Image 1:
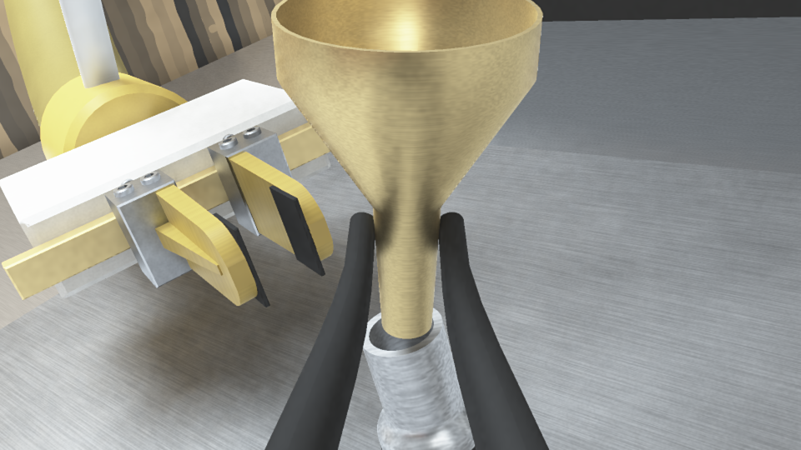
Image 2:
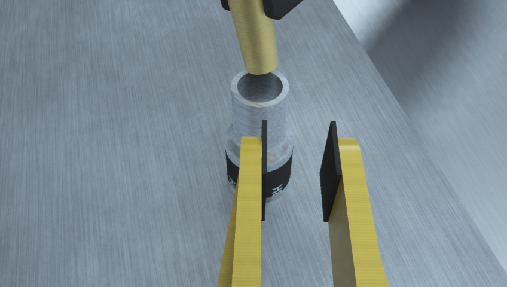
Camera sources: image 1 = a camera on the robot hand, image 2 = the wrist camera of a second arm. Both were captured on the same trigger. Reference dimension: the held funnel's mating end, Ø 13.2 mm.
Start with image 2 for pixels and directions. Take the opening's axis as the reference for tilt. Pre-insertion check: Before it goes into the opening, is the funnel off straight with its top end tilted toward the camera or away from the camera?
Its top end is tilted 10° away from the camera.

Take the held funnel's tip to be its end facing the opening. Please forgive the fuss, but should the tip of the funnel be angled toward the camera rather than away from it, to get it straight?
No

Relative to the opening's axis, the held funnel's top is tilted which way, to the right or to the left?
left

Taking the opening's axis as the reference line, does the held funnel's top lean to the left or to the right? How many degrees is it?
left, 10°

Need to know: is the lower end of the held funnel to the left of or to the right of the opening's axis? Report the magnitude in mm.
right, 0.5 mm

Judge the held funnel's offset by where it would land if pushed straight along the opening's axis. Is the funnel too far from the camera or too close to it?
Too far from the camera, by 4.9 mm.

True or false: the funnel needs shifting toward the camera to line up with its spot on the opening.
True
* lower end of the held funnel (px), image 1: (406, 322)
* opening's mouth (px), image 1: (401, 329)
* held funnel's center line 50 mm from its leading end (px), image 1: (406, 99)
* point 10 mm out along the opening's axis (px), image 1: (390, 292)
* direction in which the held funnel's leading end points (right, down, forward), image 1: [0.00, 0.85, 0.52]
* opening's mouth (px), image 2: (259, 86)
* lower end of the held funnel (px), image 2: (261, 65)
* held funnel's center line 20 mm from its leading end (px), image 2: (251, 7)
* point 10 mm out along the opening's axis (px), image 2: (260, 62)
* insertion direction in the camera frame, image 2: [0.00, 0.63, 0.78]
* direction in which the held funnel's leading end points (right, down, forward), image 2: [0.17, 0.74, 0.65]
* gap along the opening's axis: 4.4 mm
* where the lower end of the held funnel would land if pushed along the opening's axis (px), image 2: (261, 75)
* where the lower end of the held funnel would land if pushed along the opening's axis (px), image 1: (411, 339)
